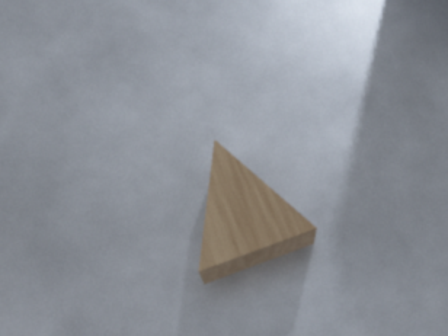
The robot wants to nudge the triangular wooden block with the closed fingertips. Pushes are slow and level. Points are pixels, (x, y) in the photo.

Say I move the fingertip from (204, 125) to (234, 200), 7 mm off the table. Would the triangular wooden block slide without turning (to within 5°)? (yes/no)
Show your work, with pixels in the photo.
In the photo, it goes mostly down.
The center of mass is at (244, 219).
The push's line passes through the center of mass.
Pushing down, through the center of mass, slides it with almost no turn.
Answer: yes
